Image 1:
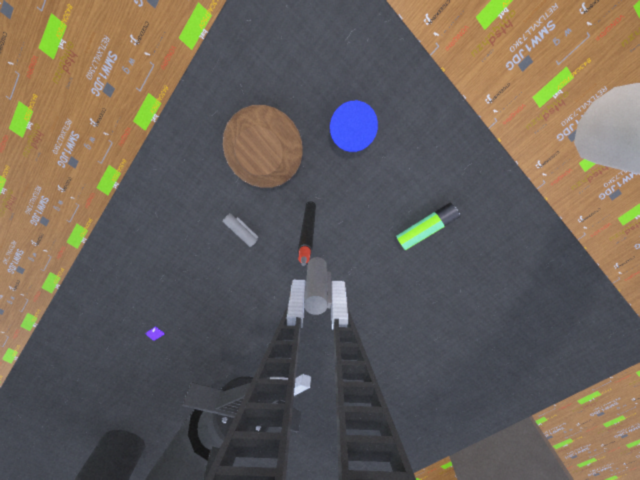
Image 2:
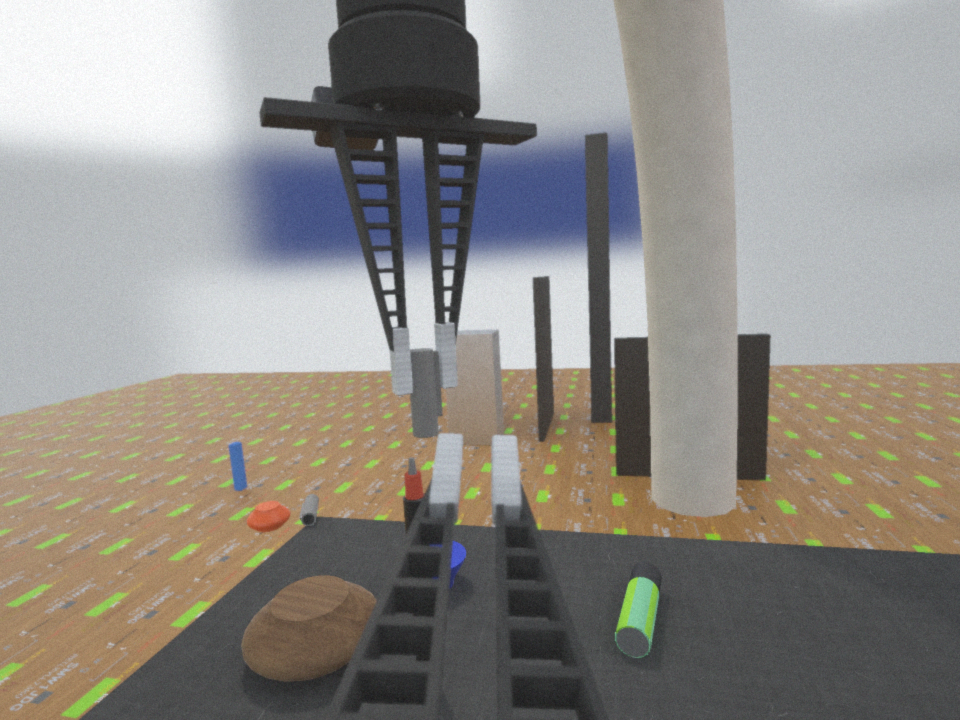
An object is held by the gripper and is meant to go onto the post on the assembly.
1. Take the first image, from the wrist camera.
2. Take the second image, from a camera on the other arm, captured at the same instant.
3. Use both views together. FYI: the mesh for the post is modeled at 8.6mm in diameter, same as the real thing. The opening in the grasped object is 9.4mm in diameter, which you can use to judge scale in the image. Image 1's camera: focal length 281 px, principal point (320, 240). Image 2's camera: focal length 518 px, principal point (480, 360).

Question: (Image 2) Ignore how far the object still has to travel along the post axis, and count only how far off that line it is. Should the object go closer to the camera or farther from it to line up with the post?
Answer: Closer
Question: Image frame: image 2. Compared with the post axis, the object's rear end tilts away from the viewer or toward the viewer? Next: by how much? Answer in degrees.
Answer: 0°
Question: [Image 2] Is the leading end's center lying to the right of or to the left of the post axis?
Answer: Right
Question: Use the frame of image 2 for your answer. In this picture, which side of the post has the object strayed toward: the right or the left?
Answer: It has strayed toward the right.
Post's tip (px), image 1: (303, 264)
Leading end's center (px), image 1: (317, 265)
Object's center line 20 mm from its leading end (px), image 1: (316, 282)
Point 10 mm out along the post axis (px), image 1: (302, 272)
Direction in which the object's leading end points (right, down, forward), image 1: [0.01, -0.44, 0.90]
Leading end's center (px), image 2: (425, 434)
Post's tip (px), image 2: (411, 458)
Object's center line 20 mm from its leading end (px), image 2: (422, 393)
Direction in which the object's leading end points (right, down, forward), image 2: [0.06, 0.99, 0.15]
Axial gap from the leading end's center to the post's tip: 8.5 mm
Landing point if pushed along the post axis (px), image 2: (427, 451)
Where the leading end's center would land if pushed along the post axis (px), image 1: (317, 258)
